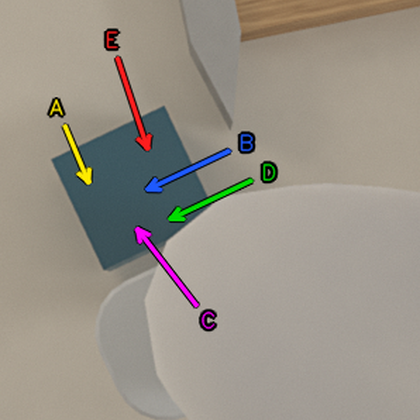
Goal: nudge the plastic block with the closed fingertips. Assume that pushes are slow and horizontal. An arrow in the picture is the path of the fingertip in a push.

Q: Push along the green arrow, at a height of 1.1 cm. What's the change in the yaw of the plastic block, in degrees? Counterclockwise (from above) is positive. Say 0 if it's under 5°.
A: -18

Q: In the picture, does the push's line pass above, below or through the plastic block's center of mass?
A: Below it

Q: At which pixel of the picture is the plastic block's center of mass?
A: [136, 192]

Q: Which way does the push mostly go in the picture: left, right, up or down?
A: left

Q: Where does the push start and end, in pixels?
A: From [250, 180] to [170, 218]
